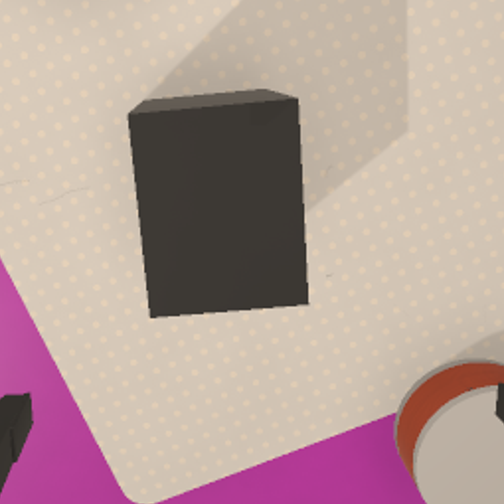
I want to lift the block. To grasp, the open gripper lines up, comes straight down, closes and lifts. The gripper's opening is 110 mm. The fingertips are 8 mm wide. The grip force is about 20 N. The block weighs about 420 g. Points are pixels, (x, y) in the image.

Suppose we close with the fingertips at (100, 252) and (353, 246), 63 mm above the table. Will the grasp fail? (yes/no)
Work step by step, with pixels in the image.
Way in: clear.
The fingers overlap it by 32 mm from their tips.
Width at the pads: 62 mm
Once gripped, the pads press on it about 5° from head-on.
Weight: about 420 g
Center of mass: (214, 188), 24 mm horizontally from the middle of where it's gripped
The pads can hold that.
Answer: no
